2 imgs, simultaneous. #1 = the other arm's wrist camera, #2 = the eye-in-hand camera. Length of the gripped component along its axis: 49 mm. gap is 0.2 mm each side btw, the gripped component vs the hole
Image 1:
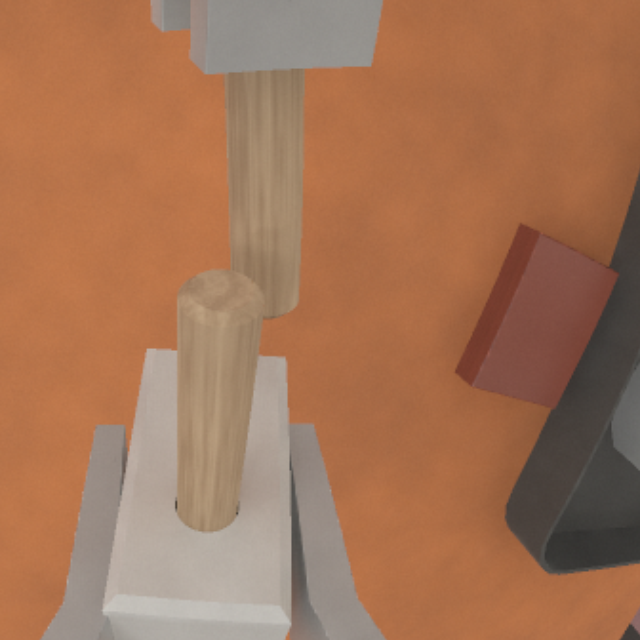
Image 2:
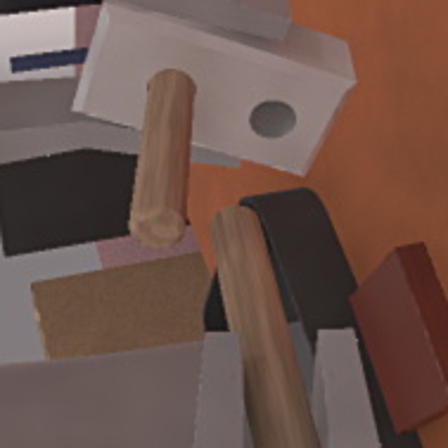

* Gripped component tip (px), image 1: [265, 305]
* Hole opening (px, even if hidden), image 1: [214, 397]
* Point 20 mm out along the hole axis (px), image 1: [221, 292]
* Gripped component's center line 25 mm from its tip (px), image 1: [264, 93]
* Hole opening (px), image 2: [272, 119]
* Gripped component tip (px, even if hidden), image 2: [233, 221]
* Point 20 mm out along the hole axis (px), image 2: [278, 193]
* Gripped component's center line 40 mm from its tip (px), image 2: [284, 434]
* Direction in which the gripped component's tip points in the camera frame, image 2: [-0.18, -0.67, 0.72]
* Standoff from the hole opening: 23.1 mm
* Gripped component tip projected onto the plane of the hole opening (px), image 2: [232, 133]
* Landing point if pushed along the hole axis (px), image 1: [249, 429]

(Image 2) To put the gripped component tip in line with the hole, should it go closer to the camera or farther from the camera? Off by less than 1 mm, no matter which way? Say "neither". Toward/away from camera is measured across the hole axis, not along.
Closer

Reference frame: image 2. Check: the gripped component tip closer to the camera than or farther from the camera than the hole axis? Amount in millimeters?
Farther, 2.6 mm

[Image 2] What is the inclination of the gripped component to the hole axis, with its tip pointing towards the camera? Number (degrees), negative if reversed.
-1

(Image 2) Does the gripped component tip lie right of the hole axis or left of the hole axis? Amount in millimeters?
Left, 7.2 mm
